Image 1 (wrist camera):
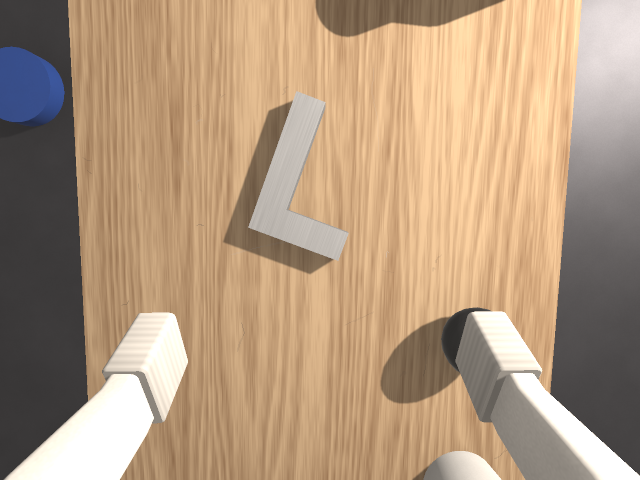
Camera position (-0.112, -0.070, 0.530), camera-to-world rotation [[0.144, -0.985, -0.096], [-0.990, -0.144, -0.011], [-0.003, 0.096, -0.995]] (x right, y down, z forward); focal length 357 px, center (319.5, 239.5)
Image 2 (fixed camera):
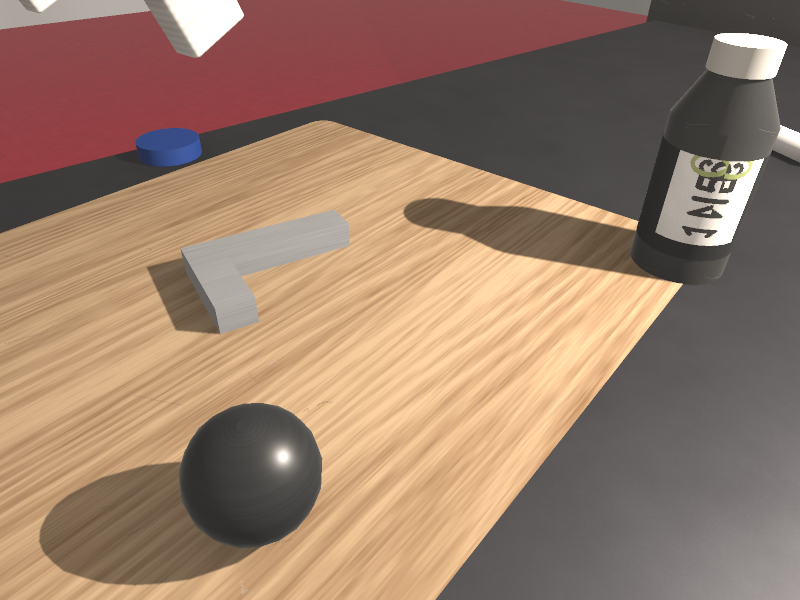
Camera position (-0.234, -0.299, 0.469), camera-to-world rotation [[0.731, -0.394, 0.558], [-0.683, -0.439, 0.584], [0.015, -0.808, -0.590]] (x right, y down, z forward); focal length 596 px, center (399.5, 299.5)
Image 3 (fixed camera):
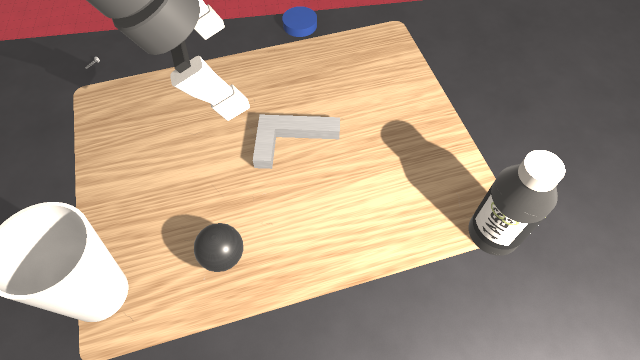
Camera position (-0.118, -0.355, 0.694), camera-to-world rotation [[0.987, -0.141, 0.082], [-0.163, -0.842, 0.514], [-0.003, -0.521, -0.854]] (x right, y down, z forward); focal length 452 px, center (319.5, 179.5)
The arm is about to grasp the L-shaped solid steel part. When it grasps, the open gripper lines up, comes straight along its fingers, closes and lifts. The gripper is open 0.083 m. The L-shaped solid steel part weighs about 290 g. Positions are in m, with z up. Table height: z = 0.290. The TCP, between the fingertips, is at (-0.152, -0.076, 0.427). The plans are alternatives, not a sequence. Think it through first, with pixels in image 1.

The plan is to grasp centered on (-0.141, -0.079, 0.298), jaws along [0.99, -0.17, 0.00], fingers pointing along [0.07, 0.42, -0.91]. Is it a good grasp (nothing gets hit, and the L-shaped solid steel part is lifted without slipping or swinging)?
Open fingertips: (309, 309) and (348, 189)
Their height above the table: 0.008 m
Way in: clear.
The fingers overlap it by 0.009 m from their tips.
Width at the pads: 0.019 m
Once gripped, the pads press on it head-on.
Weight: about 290 g
Center of mass: (295, 189)
The pads can hold that.
Answer: Yes.

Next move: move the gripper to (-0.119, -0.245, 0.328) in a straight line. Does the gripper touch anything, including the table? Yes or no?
Path of the gripper's tip: (321, 338) to (622, 261)
Height above the table: 0.137 m to 0.038 m
Nothing is in the way.
Answer: No

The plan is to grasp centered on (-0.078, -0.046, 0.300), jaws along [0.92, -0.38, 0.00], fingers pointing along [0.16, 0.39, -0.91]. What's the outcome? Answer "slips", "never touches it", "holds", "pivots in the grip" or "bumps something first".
Open fingertips: (258, 202) and (325, 86)
Their height above the table: 0.010 m
Way in: a finger hits the L-shaped solid steel part at (274, 215).
Answer: bumps something first

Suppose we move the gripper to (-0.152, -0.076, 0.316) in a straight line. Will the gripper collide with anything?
Path of the gripper's tip: (321, 338) to (321, 270)
Height above the table: 0.137 m to 0.026 m
Nothing is in the way.
Answer: No

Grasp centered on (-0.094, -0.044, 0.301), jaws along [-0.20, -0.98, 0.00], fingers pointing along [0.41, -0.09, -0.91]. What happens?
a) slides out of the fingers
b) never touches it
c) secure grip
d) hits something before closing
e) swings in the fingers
Open fingertips: (222, 147) and (346, 192)
Their height above the table: 0.011 m
Way in: clear.
The fingers overlap it by 0.008 m from their tips.
Width at the pads: 0.018 m
Once gripped, the pads press on it head-on.
Weight: about 290 g
Center of mass: (295, 189)
The pads can hold that.
Answer: c
